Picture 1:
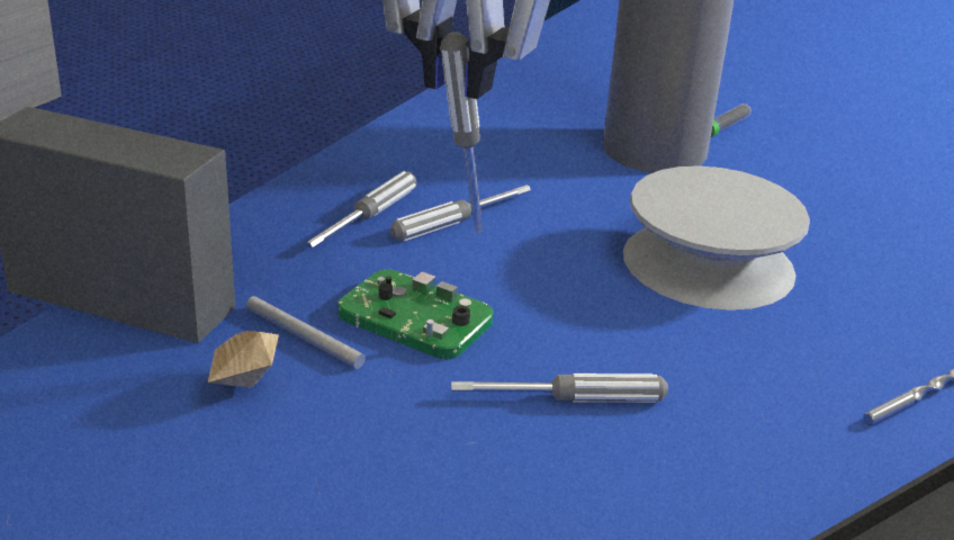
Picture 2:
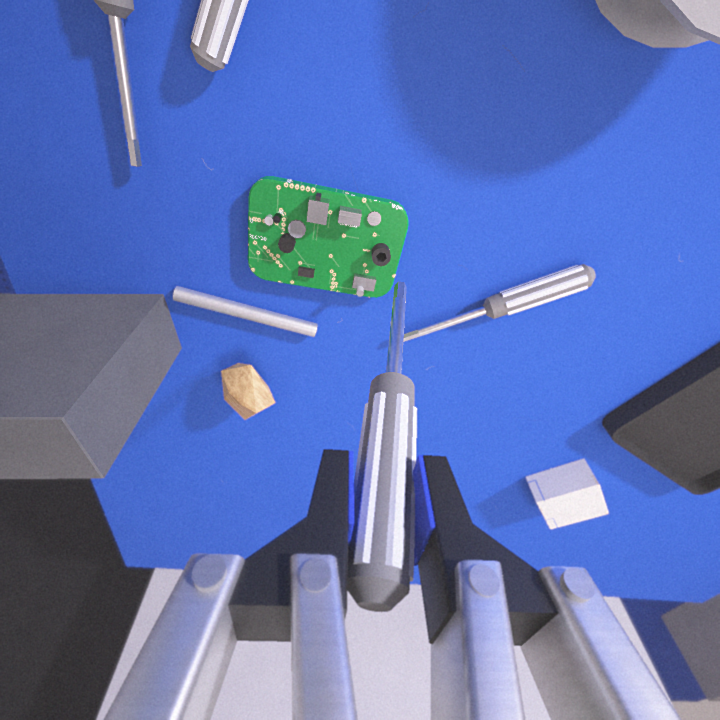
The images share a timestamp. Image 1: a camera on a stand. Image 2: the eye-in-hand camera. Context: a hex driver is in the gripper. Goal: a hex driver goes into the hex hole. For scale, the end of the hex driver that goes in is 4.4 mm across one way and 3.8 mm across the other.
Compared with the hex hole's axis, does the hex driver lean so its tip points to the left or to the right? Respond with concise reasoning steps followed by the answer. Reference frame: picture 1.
Tip at [478, 231]
50 mm back along its center line: [466, 138]
If it were straight, that would be at [485, 135]
The difference has a component of 17.9 px to the left
At about 2.21 px/mm, that's 17.9 / 2.21 = 8.1 mm
Its rear end leans asin(8.1 / 50) = 9° that way, so its tip points to the right
Answer: Right
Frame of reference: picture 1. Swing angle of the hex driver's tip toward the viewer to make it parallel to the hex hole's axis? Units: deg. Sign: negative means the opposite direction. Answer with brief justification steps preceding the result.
If it were straight, the hex driver would be seen about 61° from end-on
It's seen about 58° from end-on
Its rear end leans 61 - 58 = 3° toward the viewer, so its tip points away from the viewer
Answer: 3
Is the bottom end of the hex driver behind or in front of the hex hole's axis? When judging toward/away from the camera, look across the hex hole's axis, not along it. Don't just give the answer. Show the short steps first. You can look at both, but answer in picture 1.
Picture 1: tip at [478, 231], hex hole at [461, 310]
Picture 2: tip at [400, 286], hex hole at [381, 257]
Let g be the gap along the axis, d the offset away from picture 1's camera, and s the offset to the right in picture 1
s ≈ 6.0 mm
In picture 1 it looks 38.3 mm out along the axis: 0.83 g + 0.55 d = 38.3
In picture 2 it looks 11.0 mm out along the axis: 0.39 g - 0.91 d - 0.12 s = 11.0
Solving: g = 42.6 mm, d = 5.4 mm
Answer: Behind
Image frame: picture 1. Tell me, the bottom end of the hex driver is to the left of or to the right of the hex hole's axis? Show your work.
Tip at [478, 231], hex hole at [461, 310]
Gap along the axis ≈ 42.3 mm
Pushed straight in, it lands at [473, 305]
Its miss has a component of 12.1 px to the right
Scale that way ≈ 2.03 px/mm
Offset = 12.1 / 2.03 = 6.0 mm
Answer: Right
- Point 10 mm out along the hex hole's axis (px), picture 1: [462, 293]
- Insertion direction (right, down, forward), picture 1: [-0.06, 0.85, 0.52]
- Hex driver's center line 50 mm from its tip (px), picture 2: [392, 389]
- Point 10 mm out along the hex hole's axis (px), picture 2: [382, 266]
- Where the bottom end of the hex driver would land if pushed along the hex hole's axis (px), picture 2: [391, 242]
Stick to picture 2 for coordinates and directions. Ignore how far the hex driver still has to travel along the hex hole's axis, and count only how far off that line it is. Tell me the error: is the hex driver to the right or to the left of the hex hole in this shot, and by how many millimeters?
To the right, 5.4 millimeters
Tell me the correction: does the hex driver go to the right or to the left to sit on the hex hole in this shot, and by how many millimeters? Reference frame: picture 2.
To the left, 5.4 millimeters
